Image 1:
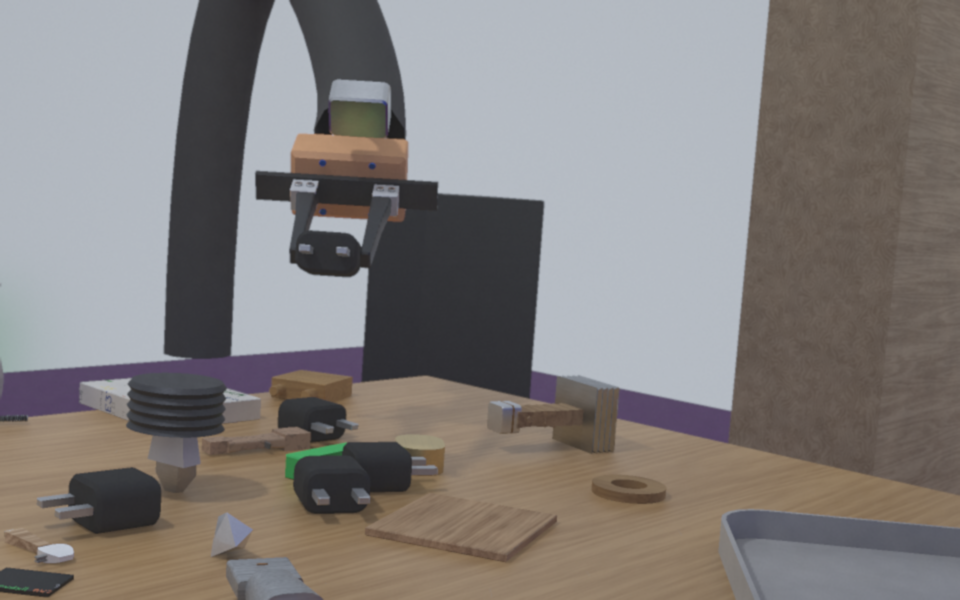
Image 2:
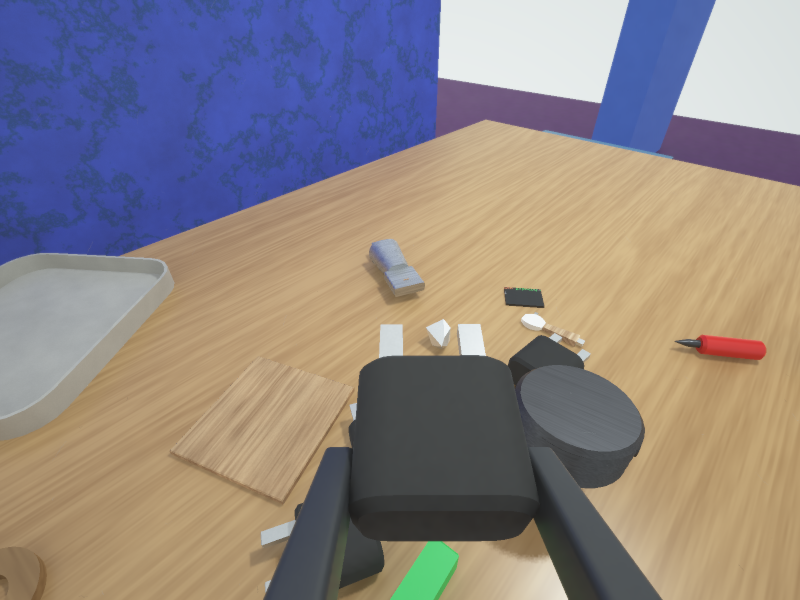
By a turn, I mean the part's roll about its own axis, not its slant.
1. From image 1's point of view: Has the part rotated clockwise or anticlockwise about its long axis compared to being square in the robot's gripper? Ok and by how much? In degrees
clockwise, 0.6°
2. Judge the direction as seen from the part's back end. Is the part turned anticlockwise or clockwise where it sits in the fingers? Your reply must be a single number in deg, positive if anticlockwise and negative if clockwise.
0.6
